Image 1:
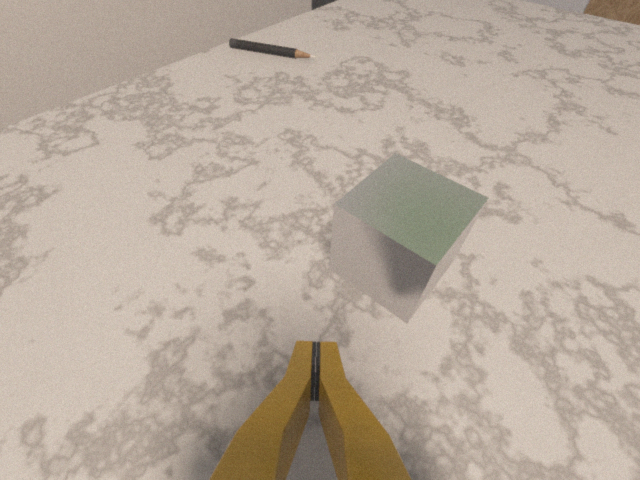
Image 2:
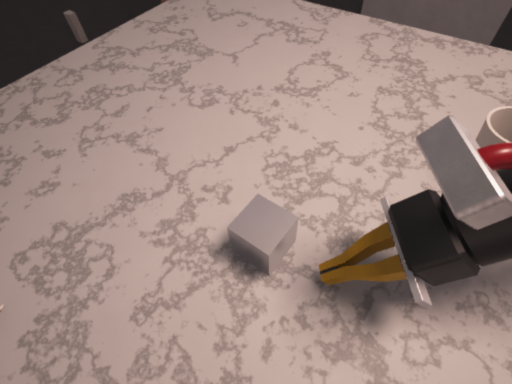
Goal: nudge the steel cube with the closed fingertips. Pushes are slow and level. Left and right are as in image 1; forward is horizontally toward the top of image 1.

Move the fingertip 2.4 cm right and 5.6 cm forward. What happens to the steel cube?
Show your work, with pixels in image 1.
The push goes from [315, 357] to [364, 249].
In image 1, it goes mostly up.
The center of mass is at [401, 236]. Projected to the push's height, it's at [395, 253].
The push's line passes left of the center of mass.
Pushing up, left of the center of mass, turns it clockwise.
Answer: It slides, and turns clockwise by about 25° (seen from above).
